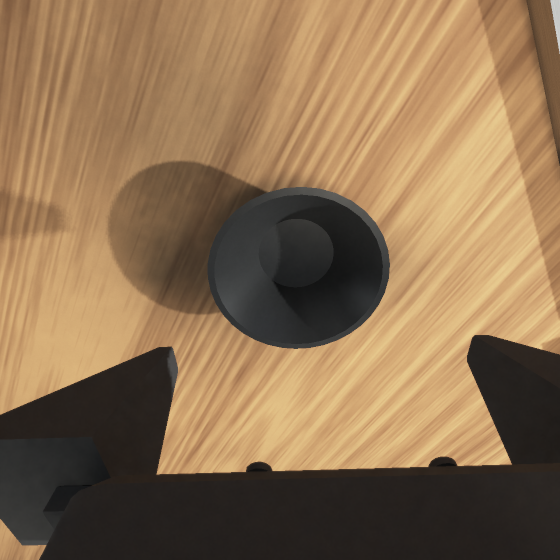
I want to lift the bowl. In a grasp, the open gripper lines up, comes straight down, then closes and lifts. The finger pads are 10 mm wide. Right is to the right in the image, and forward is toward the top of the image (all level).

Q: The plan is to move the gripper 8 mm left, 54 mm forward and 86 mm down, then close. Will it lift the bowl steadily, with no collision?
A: No
